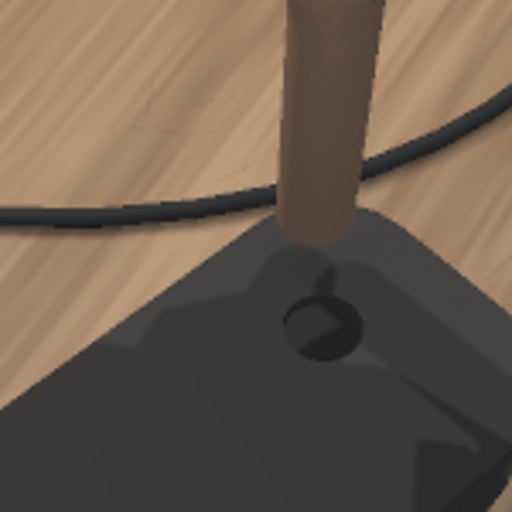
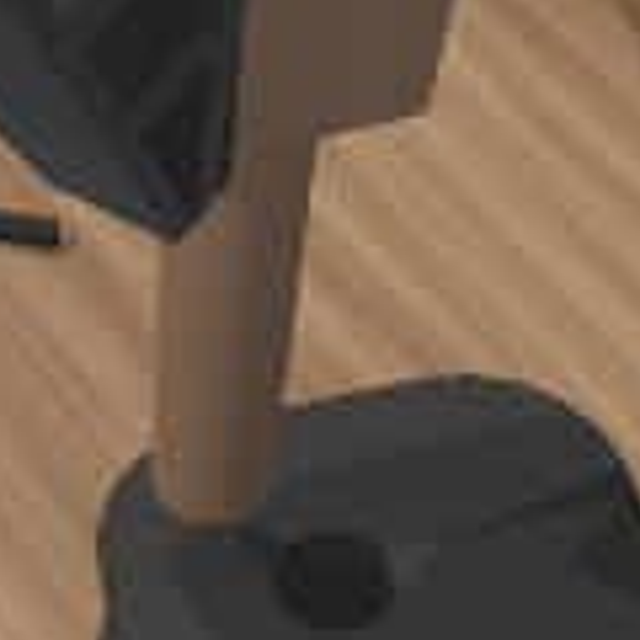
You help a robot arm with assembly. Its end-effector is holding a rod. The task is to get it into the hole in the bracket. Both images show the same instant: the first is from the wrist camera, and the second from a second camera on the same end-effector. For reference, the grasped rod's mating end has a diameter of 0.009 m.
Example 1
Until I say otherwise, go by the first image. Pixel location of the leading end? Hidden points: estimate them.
[314, 220]
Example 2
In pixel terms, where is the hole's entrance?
[323, 327]
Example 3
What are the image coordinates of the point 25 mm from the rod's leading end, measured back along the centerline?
[332, 42]
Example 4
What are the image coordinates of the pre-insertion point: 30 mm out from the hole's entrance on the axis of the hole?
[347, 136]
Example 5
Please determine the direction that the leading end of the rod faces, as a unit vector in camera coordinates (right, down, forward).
[0.02, 0.41, 0.91]
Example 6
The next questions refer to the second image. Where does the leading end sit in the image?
[211, 484]
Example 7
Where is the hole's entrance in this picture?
[333, 581]
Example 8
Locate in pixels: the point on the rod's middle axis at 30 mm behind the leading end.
[240, 139]
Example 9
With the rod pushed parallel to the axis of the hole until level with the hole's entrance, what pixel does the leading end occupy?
[206, 543]
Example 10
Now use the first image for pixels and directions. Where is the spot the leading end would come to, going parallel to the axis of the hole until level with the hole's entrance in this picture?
[310, 258]
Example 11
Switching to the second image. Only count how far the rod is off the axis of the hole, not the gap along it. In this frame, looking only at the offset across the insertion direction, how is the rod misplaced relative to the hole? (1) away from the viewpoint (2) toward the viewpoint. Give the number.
1
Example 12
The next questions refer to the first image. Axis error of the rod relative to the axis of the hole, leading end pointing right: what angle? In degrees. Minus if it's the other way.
0
